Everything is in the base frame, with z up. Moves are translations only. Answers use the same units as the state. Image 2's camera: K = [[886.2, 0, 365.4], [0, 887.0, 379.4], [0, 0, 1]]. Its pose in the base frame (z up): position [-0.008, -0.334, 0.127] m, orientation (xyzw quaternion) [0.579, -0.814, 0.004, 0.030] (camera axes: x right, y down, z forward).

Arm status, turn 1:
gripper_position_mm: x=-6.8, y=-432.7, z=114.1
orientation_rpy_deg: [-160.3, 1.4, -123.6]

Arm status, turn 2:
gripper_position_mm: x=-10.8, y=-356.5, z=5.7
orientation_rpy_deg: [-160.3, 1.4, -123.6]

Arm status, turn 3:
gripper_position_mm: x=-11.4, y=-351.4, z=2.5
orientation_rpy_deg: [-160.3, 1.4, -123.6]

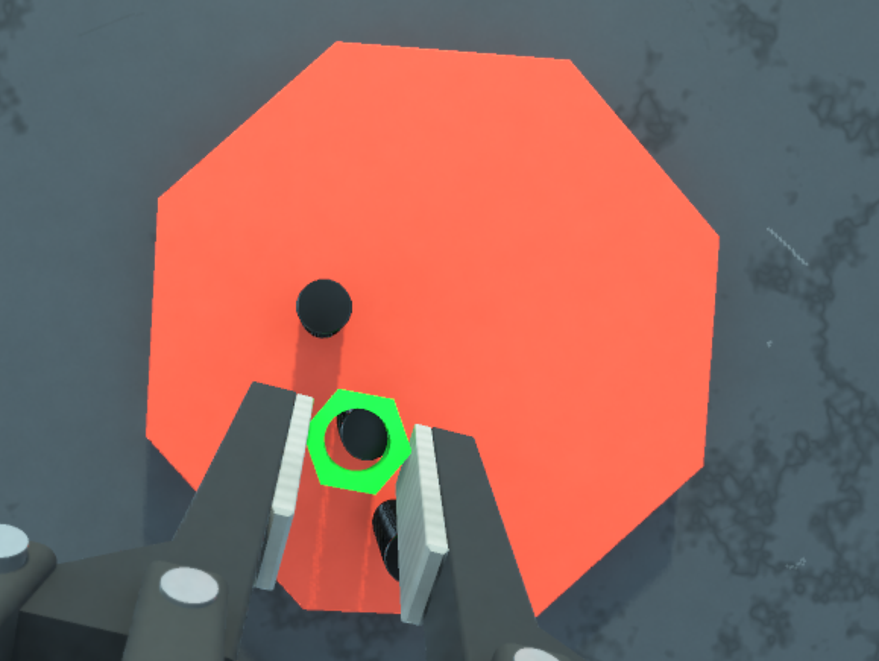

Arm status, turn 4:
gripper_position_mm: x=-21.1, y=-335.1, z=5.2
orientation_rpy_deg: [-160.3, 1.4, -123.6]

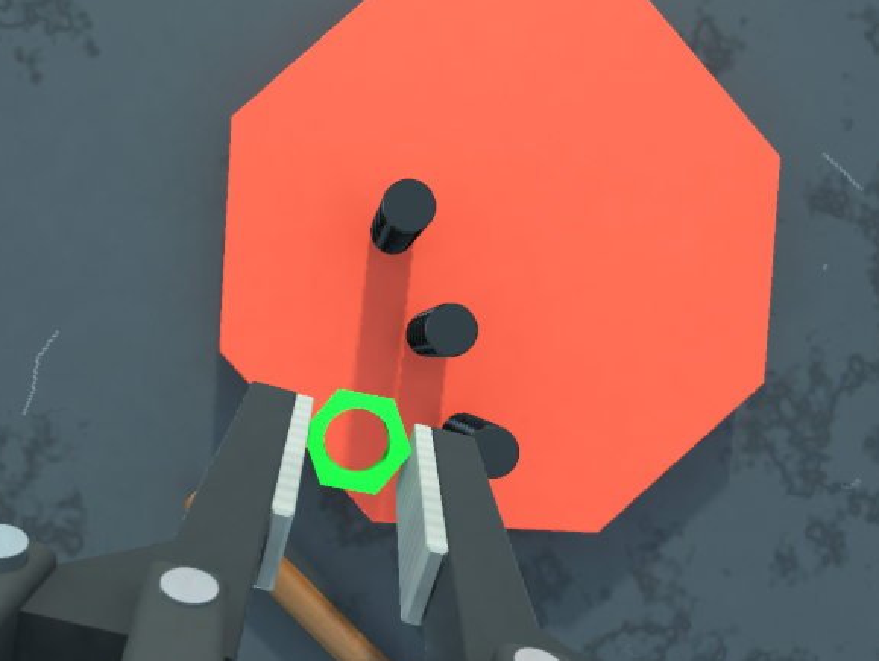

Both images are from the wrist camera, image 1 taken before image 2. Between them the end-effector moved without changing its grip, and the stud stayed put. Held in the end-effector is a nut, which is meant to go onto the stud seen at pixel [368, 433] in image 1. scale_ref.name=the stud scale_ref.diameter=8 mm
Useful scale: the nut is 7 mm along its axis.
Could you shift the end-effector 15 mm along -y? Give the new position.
x=-21.1, y=-350.1, z=5.2
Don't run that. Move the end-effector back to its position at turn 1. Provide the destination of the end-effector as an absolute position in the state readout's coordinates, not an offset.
x=-6.8, y=-432.7, z=114.1
